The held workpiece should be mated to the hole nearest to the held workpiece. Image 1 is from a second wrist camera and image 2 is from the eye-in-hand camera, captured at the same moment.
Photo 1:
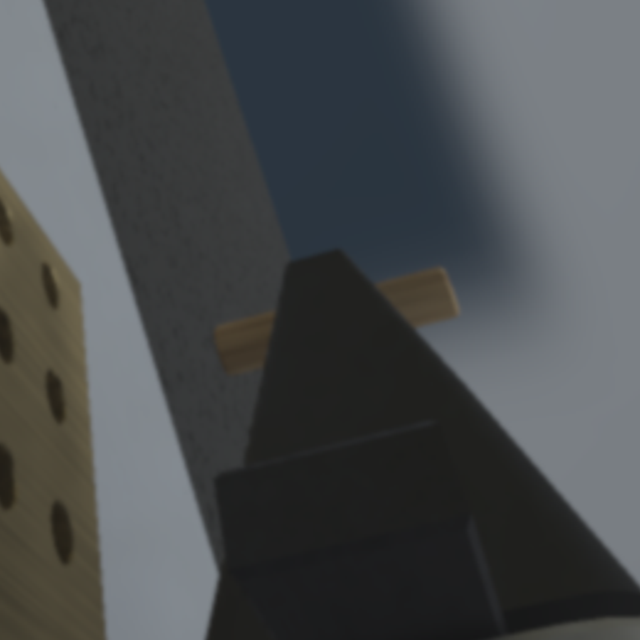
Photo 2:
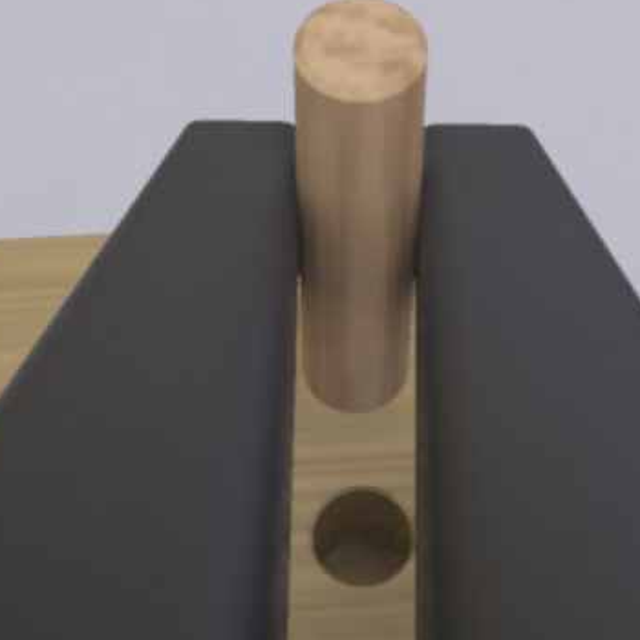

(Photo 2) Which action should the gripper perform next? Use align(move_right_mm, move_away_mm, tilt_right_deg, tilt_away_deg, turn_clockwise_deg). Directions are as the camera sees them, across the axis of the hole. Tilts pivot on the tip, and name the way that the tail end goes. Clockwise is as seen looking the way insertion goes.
align(0.3, 0.0, -1, 0, 0)
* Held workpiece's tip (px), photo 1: (220, 351)
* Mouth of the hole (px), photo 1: (56, 396)
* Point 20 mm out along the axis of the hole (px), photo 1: (197, 359)
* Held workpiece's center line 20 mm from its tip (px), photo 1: (371, 311)
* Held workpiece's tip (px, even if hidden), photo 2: (355, 368)
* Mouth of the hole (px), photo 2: (362, 535)
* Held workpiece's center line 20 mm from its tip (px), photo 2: (358, 171)
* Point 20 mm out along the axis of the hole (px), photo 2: (360, 395)
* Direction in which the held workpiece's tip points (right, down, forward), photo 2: [-0.02, 0.64, 0.77]
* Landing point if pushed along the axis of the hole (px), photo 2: (358, 535)
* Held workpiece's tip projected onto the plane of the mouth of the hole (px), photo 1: (55, 395)
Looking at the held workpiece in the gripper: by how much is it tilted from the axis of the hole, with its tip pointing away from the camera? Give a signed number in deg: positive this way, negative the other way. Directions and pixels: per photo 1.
-1
